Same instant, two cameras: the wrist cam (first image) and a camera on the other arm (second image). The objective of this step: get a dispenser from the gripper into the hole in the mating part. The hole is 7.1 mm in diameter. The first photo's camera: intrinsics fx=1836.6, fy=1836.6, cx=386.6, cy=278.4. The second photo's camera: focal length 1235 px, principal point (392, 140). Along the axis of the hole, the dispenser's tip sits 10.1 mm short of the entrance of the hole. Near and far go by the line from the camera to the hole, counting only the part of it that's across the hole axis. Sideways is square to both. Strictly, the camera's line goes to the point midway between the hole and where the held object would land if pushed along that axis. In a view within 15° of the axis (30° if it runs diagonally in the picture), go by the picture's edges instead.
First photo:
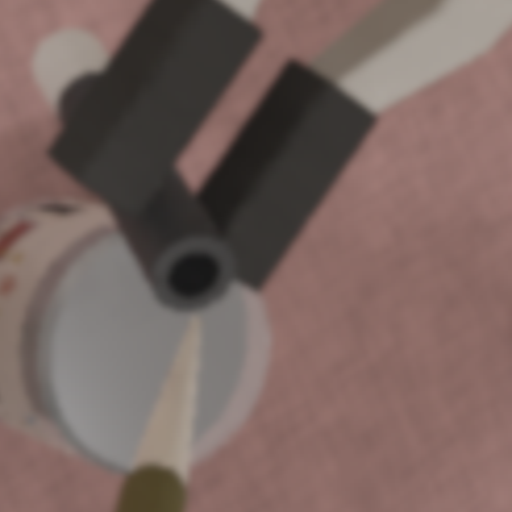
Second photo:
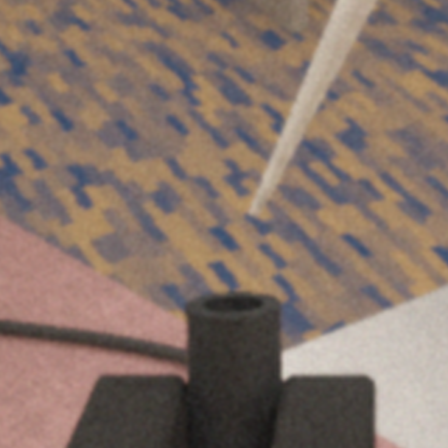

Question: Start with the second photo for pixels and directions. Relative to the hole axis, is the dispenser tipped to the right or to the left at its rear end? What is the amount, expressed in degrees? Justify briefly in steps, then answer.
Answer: Tip at (253, 215)
20 mm back along its center line: (327, 61)
If it were straight, that would be at (250, 43)
The difference has a component of 77.0 px to the right
At about 8.71 px/mm, that's 77.0 / 8.71 = 8.8 mm
Its rear end leans asin(8.8 / 20) = 26° that way, so its tip points to the left
So: Right, 26°
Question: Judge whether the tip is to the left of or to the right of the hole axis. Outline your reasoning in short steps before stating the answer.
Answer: Tip at (253, 215), hole at (233, 303)
Gap along the axis ≈ 10.1 mm
Pushed straight in, it lands at (254, 299)
Its miss has a component of 20.9 px to the right
Scale that way ≈ 8.6 px/mm
Offset = 20.9 / 8.6 = 2.4 mm
So: Right
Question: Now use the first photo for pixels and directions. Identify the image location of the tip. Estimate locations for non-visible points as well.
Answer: (196, 321)
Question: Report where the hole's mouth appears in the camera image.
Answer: (193, 275)
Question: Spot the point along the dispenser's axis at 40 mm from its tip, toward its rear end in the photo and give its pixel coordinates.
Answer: (162, 459)
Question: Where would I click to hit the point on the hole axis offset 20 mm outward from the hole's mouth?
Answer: (245, 362)
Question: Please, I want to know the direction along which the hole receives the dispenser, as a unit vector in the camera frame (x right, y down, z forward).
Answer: [-0.38, -0.52, 0.77]
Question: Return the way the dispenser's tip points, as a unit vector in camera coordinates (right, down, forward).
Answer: [-0.01, -0.32, 0.95]
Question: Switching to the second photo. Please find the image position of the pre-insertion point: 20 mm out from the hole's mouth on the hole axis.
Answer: (230, 133)
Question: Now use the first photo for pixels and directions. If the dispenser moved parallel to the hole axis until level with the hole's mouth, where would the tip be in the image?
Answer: (171, 278)
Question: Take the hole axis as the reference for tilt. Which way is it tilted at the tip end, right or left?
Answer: right
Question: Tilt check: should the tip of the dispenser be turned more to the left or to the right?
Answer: left
